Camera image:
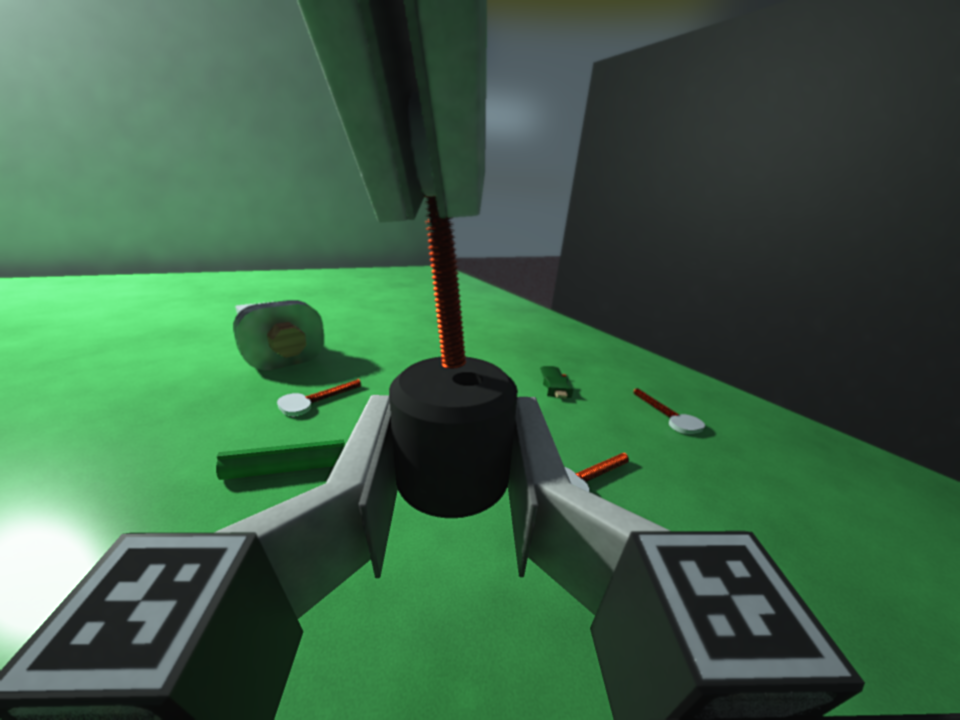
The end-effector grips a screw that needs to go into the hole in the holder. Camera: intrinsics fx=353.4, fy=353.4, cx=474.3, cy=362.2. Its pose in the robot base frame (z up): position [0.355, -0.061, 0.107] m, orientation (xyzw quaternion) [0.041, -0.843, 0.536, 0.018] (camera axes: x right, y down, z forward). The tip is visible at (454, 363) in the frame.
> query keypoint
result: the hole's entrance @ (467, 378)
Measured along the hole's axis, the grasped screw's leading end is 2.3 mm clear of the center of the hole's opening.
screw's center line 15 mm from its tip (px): (446, 289)
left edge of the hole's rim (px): (452, 378)
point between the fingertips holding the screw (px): (437, 193)
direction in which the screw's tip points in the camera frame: [0.07, 0.91, 0.42]
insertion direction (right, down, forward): [-0.03, 0.91, 0.42]
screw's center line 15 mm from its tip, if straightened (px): (455, 289)
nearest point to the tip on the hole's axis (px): (468, 368)
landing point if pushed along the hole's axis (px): (454, 374)
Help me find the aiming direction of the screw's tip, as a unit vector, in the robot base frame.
[-0.14, 0.00, -0.99]
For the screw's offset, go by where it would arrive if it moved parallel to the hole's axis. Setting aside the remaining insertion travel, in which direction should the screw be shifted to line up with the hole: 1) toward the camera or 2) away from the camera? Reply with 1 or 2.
1
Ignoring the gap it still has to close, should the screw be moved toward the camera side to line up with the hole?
Yes
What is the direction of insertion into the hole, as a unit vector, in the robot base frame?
[-0.04, 0.00, -1.00]
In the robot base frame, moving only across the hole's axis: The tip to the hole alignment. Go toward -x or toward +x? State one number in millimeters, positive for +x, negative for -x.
-3
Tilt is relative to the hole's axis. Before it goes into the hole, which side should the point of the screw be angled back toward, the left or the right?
It should be angled back toward the left.
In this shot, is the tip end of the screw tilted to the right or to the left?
It's tilted to the right.
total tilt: 6°
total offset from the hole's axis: 3 mm
